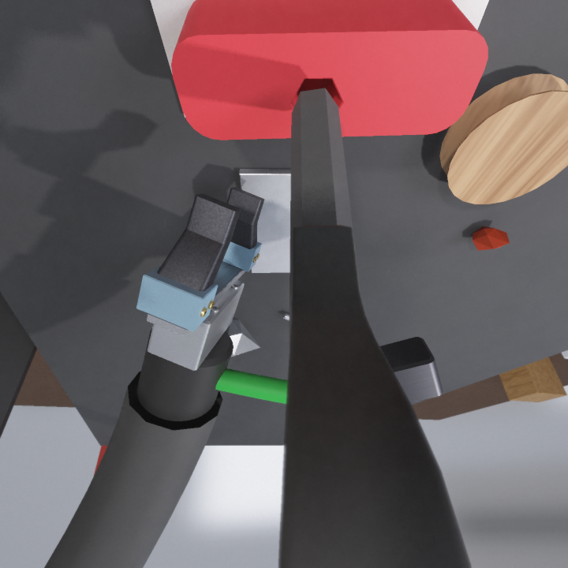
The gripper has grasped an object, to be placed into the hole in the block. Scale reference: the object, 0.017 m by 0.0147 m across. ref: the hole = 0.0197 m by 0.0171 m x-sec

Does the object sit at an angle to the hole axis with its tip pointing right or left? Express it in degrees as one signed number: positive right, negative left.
3

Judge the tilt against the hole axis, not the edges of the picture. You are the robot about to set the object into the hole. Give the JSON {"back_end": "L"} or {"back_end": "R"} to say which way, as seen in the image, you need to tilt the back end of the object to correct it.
{"back_end": "R"}

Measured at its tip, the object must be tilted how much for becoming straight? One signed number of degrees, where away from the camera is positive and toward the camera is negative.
+2°

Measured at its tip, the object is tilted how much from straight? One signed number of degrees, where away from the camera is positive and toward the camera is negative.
-2°

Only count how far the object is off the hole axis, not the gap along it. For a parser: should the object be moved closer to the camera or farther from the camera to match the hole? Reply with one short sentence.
It should be moved farther from the camera.

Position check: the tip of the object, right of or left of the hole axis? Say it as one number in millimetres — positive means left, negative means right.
1

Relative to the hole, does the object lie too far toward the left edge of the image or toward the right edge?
It lies too far toward the left edge.

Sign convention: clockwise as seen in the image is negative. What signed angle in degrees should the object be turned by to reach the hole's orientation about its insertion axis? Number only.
-8

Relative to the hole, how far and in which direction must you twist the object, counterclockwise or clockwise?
Twist it 8° clockwise.

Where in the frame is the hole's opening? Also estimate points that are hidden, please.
(316, 103)

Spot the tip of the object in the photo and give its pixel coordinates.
(314, 110)

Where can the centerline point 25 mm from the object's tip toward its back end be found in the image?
(317, 156)

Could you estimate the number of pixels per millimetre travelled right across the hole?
2.6

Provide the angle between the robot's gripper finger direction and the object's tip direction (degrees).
0

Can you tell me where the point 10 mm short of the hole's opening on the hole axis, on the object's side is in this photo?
(319, 117)

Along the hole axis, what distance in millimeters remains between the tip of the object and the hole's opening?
11 mm

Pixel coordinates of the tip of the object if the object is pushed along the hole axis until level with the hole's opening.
(312, 94)

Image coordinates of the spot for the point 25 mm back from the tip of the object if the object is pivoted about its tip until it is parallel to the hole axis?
(320, 153)

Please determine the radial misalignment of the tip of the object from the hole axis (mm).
4
